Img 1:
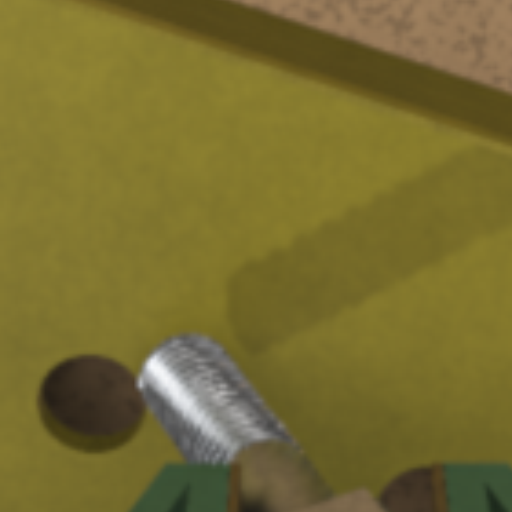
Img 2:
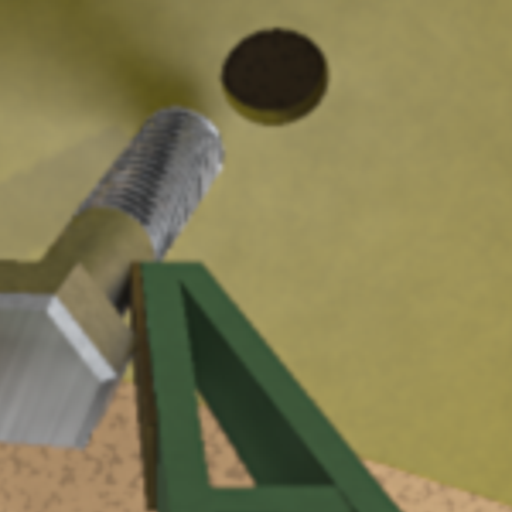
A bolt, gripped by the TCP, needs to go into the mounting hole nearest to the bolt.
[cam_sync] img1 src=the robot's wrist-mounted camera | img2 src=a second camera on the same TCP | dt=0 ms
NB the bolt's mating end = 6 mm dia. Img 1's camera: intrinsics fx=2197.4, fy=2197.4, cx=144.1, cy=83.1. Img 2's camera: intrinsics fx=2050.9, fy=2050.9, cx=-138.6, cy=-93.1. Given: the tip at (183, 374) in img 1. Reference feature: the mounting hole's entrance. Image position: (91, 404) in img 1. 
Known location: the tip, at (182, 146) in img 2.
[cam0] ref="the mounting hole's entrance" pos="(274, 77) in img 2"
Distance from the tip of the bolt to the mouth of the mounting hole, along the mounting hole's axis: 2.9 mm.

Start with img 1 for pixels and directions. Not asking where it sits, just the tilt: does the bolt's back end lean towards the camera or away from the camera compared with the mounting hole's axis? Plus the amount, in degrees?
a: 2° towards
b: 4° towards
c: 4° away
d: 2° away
b
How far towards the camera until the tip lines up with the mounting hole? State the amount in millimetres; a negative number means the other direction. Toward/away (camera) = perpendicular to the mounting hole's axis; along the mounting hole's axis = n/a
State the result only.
-4.8
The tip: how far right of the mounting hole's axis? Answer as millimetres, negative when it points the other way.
5.5
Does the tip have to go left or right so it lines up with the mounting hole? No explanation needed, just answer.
left
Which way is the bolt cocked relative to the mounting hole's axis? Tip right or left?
left
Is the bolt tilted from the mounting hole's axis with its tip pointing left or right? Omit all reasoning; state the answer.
left
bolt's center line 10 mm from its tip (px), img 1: (234, 445)
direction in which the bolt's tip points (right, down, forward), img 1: [-0.29, -0.30, 0.91]
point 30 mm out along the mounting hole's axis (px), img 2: (339, 307)
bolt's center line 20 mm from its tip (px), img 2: (81, 288)
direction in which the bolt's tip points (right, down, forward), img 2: [0.43, -0.32, 0.85]
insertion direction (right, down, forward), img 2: [0.07, -0.33, 0.94]
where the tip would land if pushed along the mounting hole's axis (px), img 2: (179, 127)
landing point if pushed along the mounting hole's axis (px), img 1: (186, 353)
